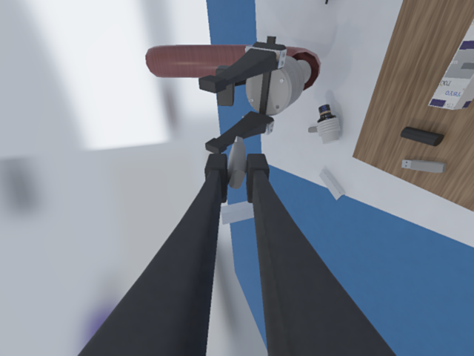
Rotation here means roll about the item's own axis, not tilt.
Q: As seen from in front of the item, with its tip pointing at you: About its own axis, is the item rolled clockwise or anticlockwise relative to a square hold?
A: anticlockwise
